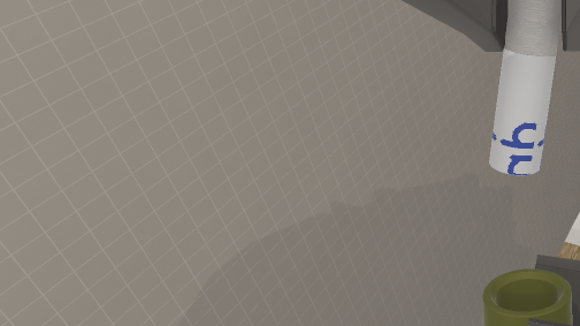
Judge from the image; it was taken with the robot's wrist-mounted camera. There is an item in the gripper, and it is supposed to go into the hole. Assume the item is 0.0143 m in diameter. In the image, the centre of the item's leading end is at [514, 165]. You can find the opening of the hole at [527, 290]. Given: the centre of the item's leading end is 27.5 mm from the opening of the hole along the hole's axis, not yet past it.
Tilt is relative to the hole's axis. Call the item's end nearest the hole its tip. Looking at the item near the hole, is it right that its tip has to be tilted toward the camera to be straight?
Yes

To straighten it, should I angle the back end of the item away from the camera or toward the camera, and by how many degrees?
Away from the camera, 5 degrees

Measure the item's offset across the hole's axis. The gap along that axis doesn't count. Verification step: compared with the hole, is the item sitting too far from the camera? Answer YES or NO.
YES

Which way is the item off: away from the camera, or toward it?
away

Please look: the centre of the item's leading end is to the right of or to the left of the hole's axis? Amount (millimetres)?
Left, 2.6 mm

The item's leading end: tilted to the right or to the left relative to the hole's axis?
Left

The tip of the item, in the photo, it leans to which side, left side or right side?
left

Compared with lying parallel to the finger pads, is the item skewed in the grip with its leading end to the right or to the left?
Left
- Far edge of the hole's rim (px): [526, 274]
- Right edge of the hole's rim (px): [559, 288]
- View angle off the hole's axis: 61°
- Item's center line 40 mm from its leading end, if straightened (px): [511, 22]
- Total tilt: 10°
